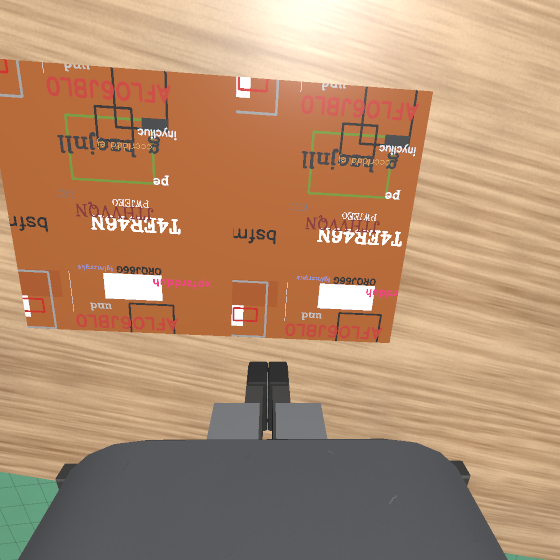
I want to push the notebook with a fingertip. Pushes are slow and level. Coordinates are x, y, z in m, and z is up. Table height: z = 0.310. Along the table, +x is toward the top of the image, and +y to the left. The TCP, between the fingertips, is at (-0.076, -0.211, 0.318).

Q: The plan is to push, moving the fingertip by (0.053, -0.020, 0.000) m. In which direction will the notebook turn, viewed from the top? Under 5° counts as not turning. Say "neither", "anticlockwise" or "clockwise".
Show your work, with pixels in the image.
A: The push goes from (267, 384) to (316, 270).
In the image, it goes mostly up.
The center of mass is at (215, 217).
The push's line passes right of the center of mass.
Pushing up, right of the center of mass, turns it counterclockwise.
Answer: anticlockwise

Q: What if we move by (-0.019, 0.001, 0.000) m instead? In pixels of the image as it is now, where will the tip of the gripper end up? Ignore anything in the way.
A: (265, 419)

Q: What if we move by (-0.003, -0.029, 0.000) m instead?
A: (331, 390)
